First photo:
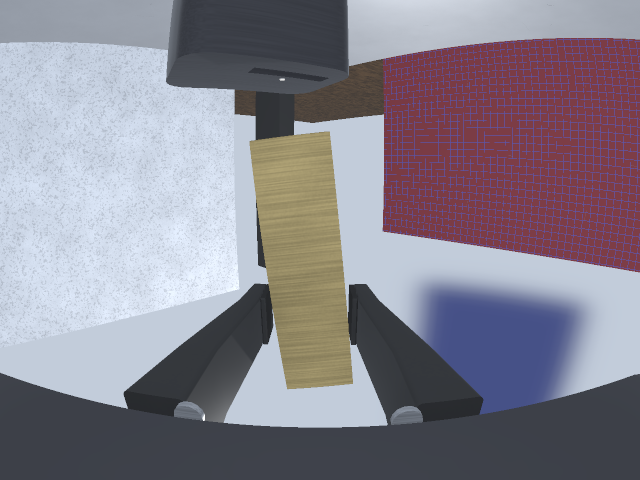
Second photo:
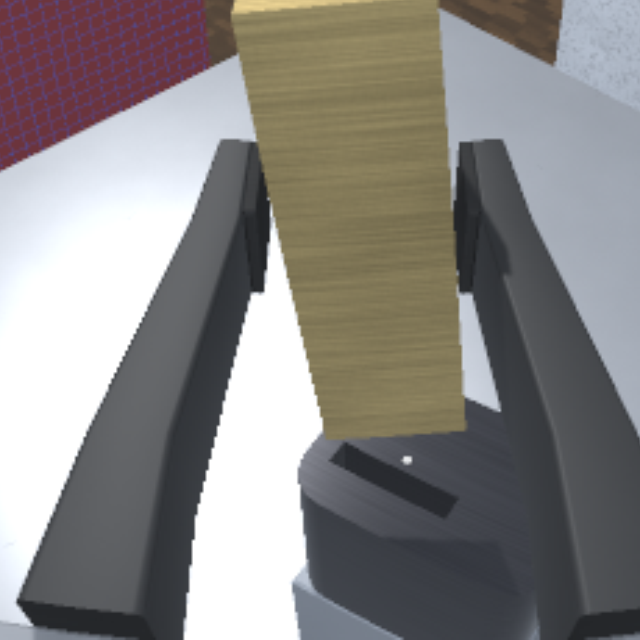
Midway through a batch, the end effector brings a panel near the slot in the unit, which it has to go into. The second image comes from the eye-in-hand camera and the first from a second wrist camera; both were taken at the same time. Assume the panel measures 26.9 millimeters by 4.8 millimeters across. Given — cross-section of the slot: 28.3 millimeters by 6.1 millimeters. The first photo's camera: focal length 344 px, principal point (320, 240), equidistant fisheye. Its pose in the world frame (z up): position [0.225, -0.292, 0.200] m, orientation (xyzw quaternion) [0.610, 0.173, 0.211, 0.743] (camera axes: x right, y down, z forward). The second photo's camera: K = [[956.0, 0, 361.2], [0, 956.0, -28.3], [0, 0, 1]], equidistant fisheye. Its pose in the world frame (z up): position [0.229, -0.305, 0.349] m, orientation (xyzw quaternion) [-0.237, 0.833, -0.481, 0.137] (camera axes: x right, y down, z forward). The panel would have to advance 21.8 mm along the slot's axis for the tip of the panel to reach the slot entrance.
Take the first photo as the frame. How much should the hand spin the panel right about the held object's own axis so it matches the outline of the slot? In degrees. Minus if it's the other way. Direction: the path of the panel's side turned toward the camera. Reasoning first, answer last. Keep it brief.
Across its leading end, its midline runs from (250, 141) to (329, 131)
Matched to the slot, that would run from (252, 139) to (323, 134)
So it's rolled about 32° left
Answer: 32
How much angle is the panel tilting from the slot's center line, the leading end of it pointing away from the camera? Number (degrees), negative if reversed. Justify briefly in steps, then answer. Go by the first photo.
Leading end at (289, 136)
50 mm back along its center line: (306, 277)
If it were straight, that would be at (291, 279)
The difference has a component of 0.7 px farther from the camera
At about 0.85 px/mm, that's 0.7 / 0.85 = 0.8 mm
Its back end leans asin(0.8 / 50) = 1° that way, so its leading end points closer to the camera
Answer: -1
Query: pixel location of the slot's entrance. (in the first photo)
(289, 74)
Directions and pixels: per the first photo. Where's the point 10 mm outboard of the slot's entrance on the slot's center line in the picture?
(289, 102)
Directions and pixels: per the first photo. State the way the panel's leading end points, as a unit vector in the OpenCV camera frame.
[-0.11, -0.97, -0.22]
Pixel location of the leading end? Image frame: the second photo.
(395, 426)
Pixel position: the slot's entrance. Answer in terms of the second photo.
(393, 480)
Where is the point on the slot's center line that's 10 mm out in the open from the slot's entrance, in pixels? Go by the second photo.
(394, 456)
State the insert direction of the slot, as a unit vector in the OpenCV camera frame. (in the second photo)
[0.00, 0.87, 0.50]
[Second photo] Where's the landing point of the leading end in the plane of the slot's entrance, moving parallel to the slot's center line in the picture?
(392, 480)
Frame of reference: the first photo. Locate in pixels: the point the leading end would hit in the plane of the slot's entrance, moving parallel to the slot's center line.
(290, 74)
